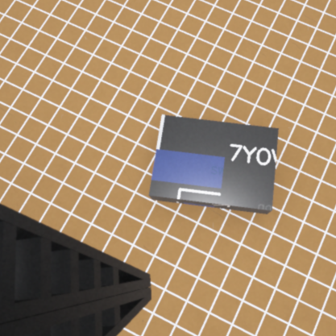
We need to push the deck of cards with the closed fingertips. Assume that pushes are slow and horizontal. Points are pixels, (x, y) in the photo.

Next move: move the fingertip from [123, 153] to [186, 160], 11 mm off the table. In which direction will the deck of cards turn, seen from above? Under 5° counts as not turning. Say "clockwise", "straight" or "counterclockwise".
straight
